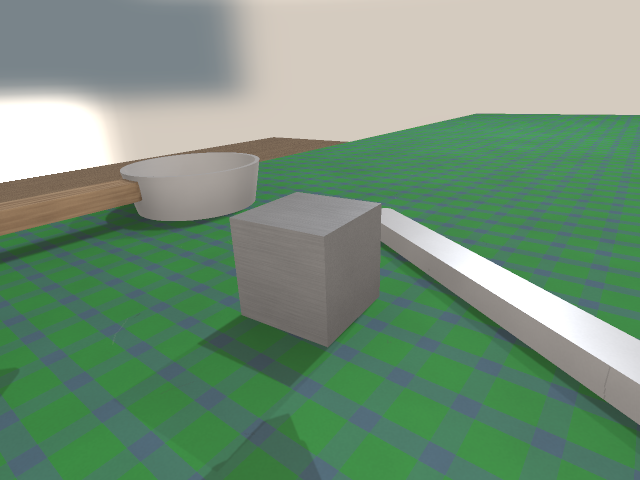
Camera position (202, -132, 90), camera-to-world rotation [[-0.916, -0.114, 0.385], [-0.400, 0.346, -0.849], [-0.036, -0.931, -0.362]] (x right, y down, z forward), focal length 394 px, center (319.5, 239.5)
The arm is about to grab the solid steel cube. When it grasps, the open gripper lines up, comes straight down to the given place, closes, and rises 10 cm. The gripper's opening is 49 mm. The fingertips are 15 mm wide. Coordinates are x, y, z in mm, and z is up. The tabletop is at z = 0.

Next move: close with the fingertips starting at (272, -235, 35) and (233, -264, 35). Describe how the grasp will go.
It slips out as the fingers close.
